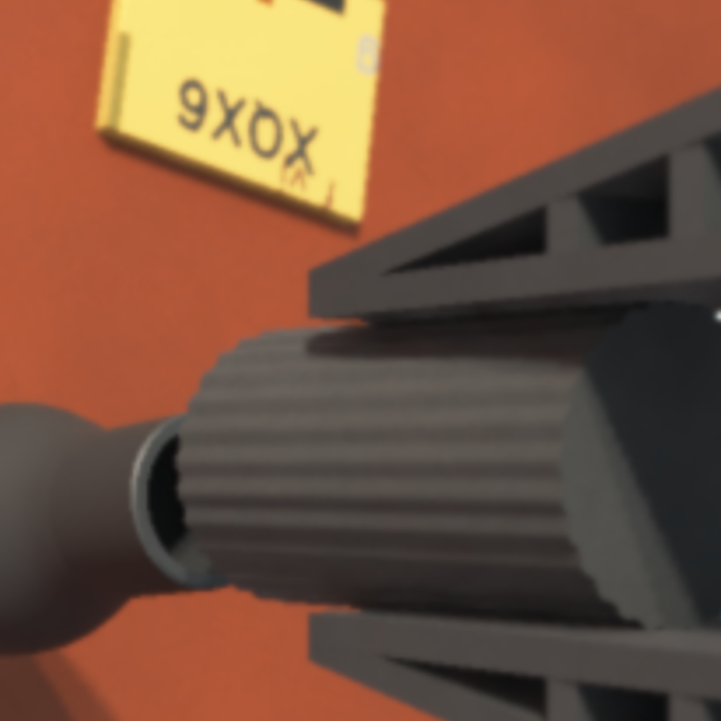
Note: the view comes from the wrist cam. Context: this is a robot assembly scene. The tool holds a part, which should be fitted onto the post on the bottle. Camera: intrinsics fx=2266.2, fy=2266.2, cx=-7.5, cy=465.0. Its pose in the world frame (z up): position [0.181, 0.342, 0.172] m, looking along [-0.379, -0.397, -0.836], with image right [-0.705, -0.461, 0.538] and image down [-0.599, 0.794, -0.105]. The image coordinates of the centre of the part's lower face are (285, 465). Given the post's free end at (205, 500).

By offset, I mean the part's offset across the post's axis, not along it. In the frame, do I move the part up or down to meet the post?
down

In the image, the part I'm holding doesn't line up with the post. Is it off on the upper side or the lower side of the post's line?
upper

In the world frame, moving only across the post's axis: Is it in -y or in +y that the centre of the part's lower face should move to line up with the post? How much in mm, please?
-y, 0.8 mm

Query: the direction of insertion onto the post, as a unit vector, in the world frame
[0.00, 0.00, -1.00]

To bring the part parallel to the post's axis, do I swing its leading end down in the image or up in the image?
down

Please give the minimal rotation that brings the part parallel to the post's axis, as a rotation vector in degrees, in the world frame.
[5, 3, 0]

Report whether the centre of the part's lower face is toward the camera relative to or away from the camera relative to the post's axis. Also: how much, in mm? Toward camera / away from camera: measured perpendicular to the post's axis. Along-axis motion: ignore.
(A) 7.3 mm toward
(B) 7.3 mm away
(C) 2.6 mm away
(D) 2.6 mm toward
D

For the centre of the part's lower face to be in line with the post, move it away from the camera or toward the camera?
away
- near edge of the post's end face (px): (134, 511)
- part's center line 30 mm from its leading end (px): (655, 466)
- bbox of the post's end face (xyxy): [133, 411, 275, 589]
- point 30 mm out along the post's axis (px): (528, 452)
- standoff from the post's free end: 11.8 mm
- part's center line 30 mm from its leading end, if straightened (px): (655, 405)
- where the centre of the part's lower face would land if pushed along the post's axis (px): (172, 484)
